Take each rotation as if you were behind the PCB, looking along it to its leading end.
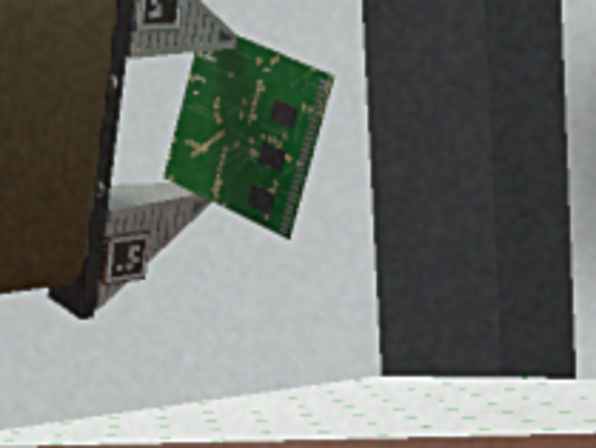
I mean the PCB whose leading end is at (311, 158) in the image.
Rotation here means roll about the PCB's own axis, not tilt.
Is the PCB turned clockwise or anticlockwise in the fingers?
Anticlockwise
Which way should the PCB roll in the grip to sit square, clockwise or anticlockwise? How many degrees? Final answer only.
Clockwise, 11 deg
